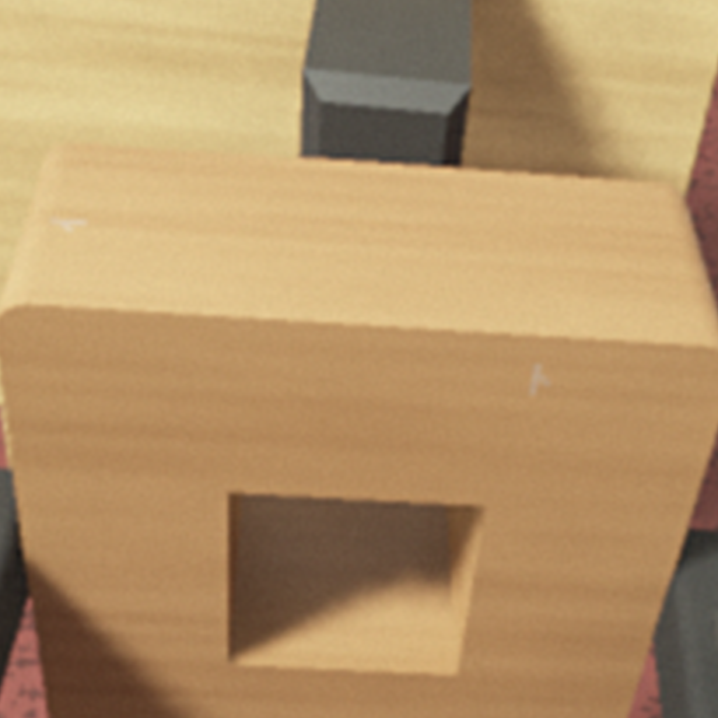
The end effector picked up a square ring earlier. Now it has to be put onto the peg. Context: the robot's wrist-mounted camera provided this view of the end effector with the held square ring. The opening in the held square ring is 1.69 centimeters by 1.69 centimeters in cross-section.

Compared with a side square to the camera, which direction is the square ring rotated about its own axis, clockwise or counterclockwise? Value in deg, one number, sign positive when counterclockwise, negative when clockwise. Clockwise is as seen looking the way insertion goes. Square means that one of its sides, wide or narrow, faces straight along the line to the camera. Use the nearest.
-3

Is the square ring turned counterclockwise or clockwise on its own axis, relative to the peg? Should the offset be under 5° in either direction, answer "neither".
neither

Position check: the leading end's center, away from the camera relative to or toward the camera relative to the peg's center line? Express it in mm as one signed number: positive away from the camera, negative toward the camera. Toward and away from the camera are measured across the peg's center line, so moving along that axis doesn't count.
1.7

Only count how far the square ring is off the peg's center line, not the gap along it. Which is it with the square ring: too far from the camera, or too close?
Too far from the camera, 1.7 mm.

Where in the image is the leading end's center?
[351, 417]

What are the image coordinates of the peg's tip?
[379, 165]

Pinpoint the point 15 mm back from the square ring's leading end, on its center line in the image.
[350, 549]

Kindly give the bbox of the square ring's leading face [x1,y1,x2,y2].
[41, 137, 692, 622]

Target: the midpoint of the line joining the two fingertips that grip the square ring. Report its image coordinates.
[351, 534]

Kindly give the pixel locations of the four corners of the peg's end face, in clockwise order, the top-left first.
[320, 101], [447, 113], [434, 225], [315, 213]

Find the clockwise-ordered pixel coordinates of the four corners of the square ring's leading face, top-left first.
[41, 137], [692, 183], [579, 622], [86, 599]

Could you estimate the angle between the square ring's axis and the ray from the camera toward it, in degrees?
39°

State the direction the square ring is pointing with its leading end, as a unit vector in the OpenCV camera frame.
[-0.01, -0.72, 0.70]

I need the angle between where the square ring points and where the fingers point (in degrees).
3°

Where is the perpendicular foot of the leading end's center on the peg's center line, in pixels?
[358, 401]

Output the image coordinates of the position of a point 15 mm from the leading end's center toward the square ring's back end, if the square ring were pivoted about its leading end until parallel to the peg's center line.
[339, 548]

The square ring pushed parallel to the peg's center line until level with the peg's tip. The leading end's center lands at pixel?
[373, 180]
